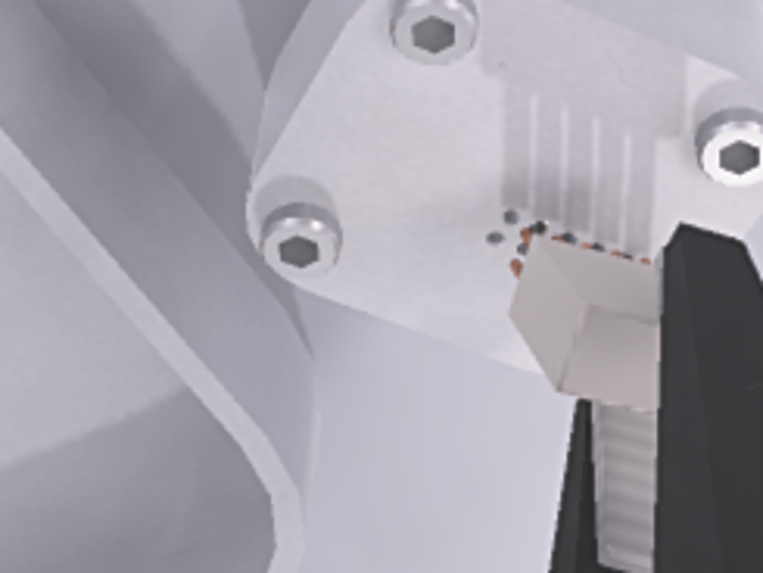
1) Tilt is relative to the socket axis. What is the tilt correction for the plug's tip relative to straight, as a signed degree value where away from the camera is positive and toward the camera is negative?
-26.4°
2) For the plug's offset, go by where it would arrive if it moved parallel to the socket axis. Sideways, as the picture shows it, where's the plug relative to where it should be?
Too far right
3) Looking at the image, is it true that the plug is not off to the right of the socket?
No
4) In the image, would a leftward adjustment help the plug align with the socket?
Yes
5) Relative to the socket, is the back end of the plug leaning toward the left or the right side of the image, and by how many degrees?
Toward the right side, 14.3 degrees
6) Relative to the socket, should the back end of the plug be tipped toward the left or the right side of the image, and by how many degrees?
Toward the left side, 14.3 degrees
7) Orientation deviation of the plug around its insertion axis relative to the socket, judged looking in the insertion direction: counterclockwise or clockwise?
counterclockwise
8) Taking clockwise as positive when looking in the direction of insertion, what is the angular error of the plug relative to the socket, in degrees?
-5.8°
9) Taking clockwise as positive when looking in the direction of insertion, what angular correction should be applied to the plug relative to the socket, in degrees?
5.8°
